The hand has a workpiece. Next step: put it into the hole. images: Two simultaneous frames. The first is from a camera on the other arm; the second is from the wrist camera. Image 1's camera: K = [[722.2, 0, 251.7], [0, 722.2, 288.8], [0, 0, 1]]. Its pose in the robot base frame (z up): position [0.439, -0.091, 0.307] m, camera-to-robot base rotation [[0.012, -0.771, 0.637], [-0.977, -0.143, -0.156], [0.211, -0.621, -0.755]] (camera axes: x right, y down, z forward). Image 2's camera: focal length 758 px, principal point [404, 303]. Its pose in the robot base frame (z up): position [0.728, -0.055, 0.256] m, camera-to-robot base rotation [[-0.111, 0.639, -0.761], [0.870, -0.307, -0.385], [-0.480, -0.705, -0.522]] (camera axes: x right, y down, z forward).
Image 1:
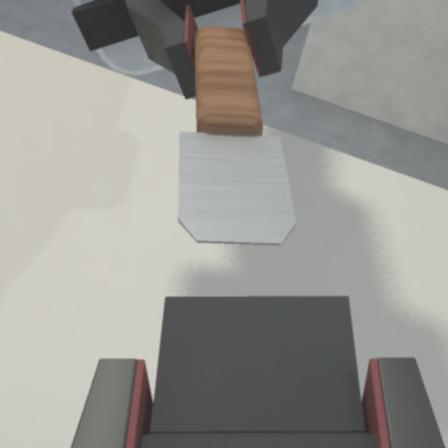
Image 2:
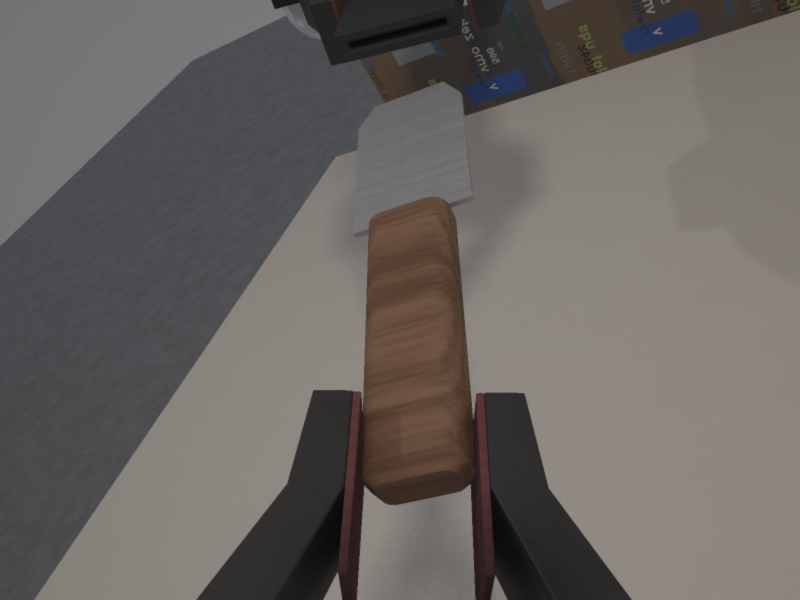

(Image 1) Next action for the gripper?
Swing the workpiece's back end 4° right and 6° towards the camera, pivoting on its tip. Turn it 6° clockwise, as seen from its back end. Move the workpiece 4 mm right and 6 mm towards the camera. Then guide it straight in.
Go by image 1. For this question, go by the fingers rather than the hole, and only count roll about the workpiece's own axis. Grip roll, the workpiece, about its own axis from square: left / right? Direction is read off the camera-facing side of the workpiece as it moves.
Right
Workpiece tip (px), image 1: [239, 243]
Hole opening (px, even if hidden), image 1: [256, 309]
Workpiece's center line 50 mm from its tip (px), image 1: [229, 130]
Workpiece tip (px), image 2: [409, 95]
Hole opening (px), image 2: [396, 35]
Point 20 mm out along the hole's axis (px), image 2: [389, 67]
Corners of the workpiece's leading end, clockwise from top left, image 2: [375, 106], [442, 81], [443, 83], [376, 108]
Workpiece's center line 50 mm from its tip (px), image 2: [412, 226]
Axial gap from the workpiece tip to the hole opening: 25 mm
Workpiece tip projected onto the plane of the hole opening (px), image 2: [416, 53]
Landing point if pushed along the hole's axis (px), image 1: [237, 330]
